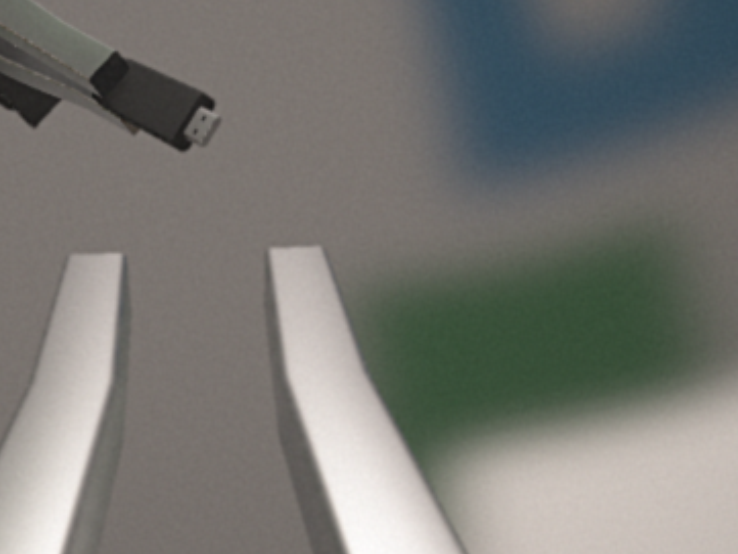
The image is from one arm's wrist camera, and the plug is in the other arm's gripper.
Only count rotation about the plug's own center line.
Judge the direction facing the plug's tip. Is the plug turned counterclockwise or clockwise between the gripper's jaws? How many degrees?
13° counterclockwise
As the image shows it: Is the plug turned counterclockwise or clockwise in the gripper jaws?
counterclockwise
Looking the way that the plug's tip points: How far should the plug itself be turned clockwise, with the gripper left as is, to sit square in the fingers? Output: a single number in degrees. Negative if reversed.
-13
